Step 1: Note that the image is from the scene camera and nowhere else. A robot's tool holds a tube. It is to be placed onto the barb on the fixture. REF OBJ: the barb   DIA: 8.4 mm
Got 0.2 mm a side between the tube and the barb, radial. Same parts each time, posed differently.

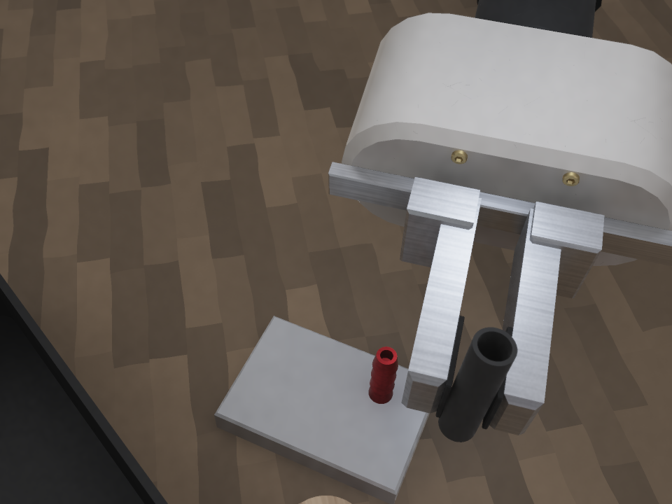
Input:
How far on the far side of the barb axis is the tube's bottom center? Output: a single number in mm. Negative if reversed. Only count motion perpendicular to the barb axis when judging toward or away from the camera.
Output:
-17.7

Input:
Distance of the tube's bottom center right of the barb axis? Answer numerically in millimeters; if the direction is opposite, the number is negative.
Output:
25.6

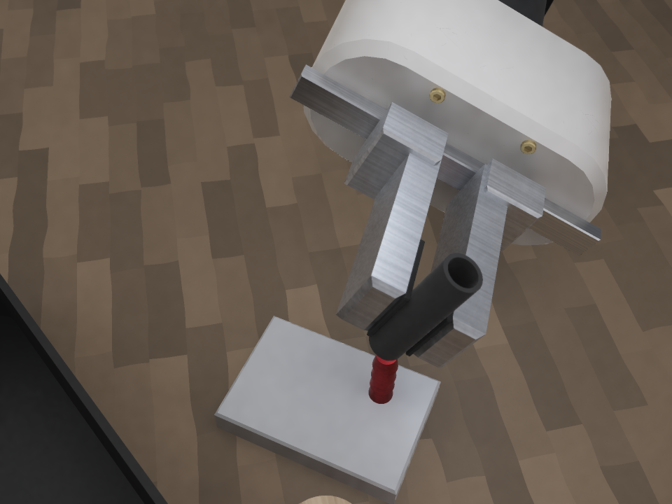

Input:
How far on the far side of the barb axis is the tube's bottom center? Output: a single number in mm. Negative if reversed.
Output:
-5.9

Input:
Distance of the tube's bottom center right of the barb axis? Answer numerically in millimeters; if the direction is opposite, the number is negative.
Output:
-0.8

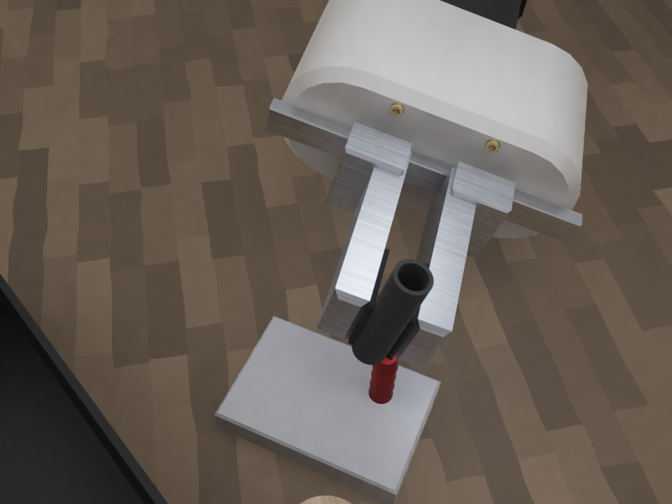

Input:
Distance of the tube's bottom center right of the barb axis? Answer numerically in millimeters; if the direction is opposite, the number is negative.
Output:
-5.8

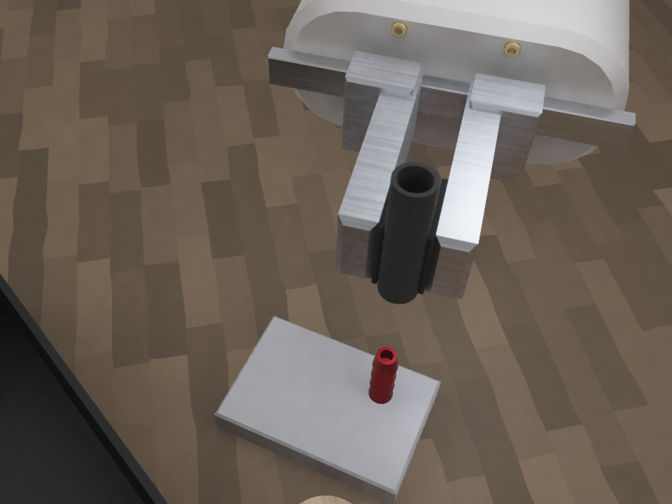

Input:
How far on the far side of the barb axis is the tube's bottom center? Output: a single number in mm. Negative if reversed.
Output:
0.0

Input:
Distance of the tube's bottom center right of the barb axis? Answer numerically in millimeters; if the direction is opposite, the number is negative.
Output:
0.0

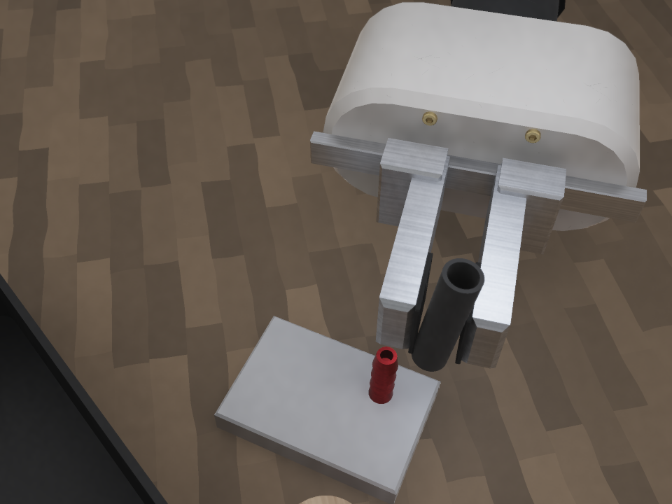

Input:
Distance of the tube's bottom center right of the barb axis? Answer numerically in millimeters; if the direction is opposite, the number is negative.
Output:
12.9
